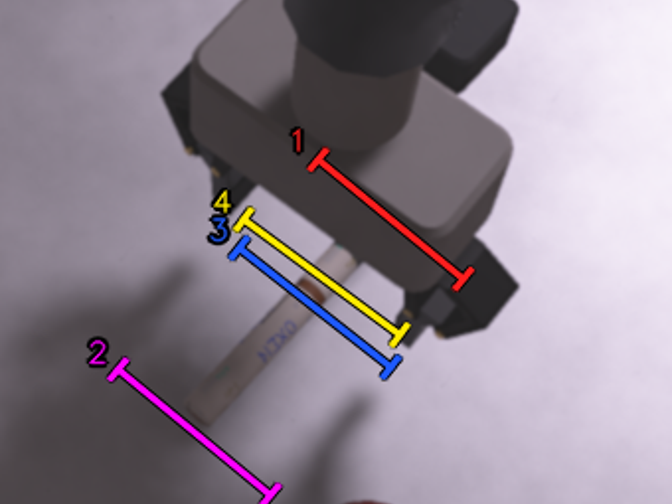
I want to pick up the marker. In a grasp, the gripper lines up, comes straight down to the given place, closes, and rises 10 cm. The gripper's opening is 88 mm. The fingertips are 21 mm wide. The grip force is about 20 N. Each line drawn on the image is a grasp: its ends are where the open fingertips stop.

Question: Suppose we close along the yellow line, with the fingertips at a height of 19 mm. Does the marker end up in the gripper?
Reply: No
